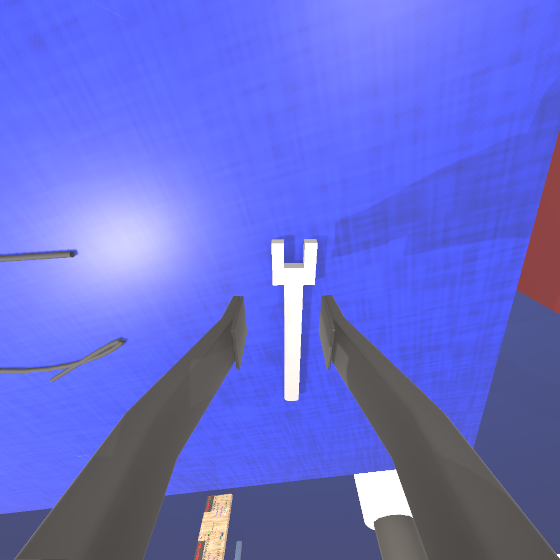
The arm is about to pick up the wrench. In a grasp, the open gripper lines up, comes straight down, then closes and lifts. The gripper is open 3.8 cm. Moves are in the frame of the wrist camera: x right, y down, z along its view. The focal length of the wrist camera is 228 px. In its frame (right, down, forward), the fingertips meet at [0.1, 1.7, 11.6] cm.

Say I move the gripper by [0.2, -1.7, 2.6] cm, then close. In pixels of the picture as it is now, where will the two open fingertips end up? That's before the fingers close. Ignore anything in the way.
[254, 280] and [315, 280]

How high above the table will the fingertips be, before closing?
2.9 cm

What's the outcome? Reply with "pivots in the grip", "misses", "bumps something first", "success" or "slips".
misses

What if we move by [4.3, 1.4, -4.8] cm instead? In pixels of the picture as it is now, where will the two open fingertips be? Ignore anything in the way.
[363, 383] and [490, 383]

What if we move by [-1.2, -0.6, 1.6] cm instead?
[229, 299] and [294, 299]

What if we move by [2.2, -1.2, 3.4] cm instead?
[287, 287] and [344, 287]

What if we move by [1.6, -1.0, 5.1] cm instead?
[277, 290] and [329, 290]
